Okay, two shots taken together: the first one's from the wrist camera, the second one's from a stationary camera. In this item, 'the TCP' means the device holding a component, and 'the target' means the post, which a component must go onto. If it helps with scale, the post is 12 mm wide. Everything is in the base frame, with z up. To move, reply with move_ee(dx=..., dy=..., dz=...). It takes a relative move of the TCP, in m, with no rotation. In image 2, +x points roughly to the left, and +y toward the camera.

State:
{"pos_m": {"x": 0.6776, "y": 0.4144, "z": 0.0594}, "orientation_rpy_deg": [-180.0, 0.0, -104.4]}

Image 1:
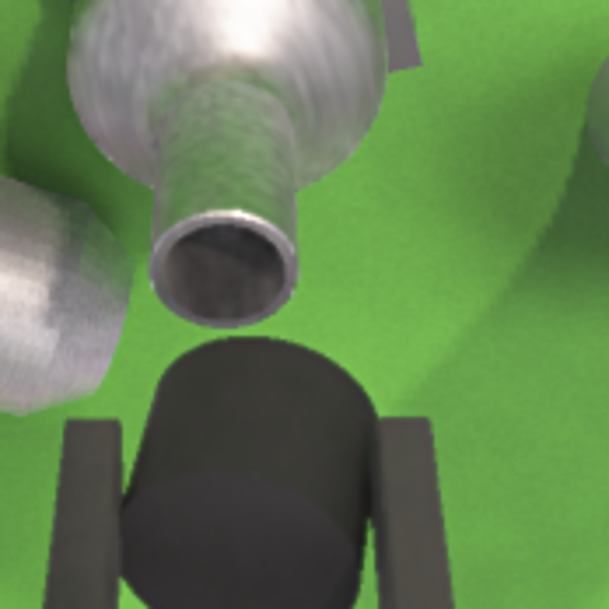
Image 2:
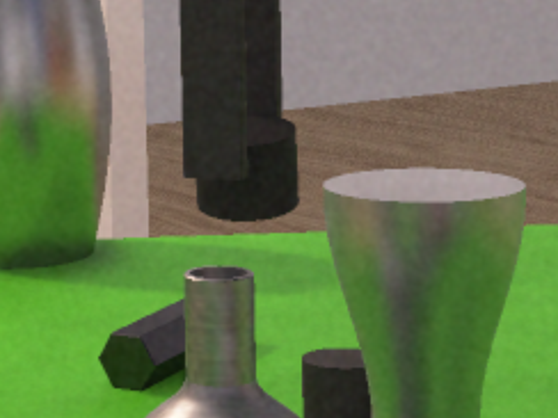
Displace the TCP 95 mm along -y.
move_ee(dx=0.0000, dy=-0.0950, dz=0.0000)
